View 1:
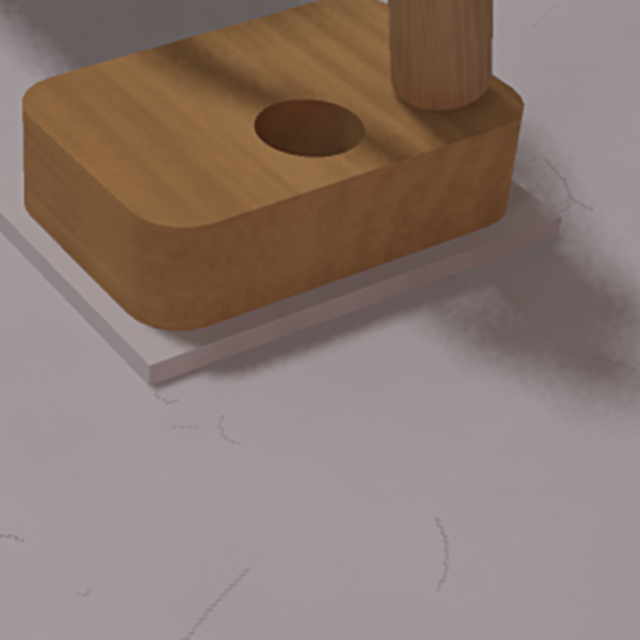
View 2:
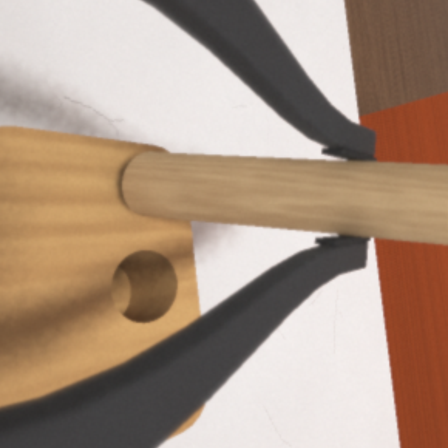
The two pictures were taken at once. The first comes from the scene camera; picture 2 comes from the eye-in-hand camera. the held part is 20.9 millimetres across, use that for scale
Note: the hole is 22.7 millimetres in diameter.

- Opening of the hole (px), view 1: (309, 127)
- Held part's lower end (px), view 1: (441, 75)
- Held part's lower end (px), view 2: (150, 184)
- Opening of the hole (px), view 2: (146, 285)
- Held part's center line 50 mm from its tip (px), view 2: (286, 193)
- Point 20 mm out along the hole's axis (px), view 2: (193, 278)
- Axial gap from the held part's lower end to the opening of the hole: 0.40 cm
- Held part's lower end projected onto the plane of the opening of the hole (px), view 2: (142, 186)
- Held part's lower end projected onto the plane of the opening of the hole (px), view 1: (438, 92)
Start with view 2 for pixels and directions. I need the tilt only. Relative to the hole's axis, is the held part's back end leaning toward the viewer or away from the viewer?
Away
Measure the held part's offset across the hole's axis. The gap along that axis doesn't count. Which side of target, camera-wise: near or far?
Far.
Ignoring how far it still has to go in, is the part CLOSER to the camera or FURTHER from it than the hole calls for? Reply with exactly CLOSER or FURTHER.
FURTHER
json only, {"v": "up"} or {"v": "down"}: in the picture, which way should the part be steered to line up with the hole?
{"v": "down"}
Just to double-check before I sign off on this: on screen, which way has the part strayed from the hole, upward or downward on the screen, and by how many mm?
Upward, 31.3 mm
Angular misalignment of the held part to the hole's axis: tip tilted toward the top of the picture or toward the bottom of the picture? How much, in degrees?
Up, 15°
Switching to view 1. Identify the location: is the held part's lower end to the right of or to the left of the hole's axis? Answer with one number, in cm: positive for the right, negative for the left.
2.56
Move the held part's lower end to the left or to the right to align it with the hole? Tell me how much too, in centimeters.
Left, 2.56 cm
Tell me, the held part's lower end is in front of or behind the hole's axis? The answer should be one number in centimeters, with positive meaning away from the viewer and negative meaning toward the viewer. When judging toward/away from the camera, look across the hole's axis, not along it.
1.92
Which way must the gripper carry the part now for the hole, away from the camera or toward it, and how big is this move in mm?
Toward the camera, 19.2 mm.
